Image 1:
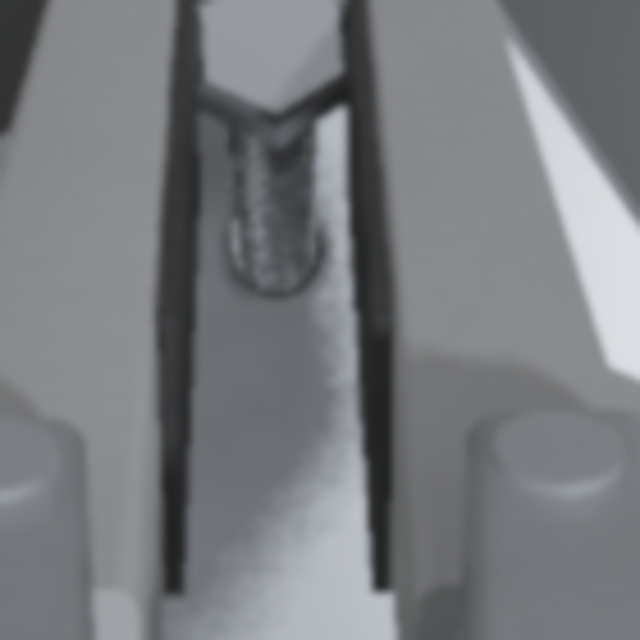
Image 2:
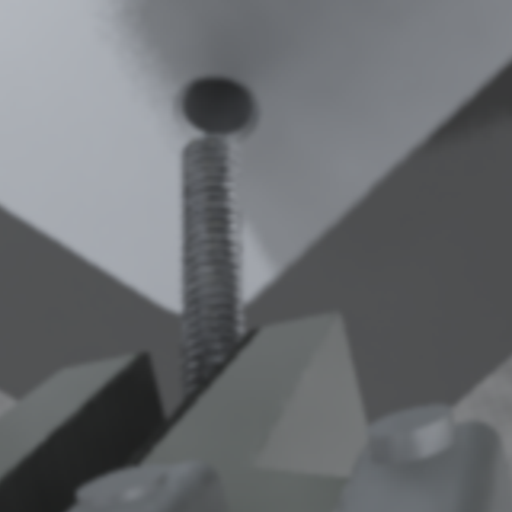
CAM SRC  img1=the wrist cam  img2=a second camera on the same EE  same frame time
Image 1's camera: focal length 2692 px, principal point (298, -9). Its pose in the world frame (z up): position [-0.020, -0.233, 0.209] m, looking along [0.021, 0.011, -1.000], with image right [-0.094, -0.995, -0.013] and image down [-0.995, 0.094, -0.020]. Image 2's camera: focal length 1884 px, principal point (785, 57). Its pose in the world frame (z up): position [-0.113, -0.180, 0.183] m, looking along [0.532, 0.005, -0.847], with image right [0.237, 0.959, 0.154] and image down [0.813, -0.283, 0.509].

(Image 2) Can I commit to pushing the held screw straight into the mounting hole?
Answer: No. Tilt the held screw's back end 9° left and 21° to the near side, pivoting on its tip. Then push it straight in.
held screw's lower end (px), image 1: (274, 255)
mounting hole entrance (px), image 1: (276, 252)
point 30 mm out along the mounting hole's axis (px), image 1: (264, 296)
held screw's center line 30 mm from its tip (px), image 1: (272, 68)
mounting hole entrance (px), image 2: (216, 111)
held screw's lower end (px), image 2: (211, 148)
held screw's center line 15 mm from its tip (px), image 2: (212, 302)
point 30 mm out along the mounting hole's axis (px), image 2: (175, 326)
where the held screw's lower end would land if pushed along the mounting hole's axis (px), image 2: (217, 113)
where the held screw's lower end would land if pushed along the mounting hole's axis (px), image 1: (276, 248)
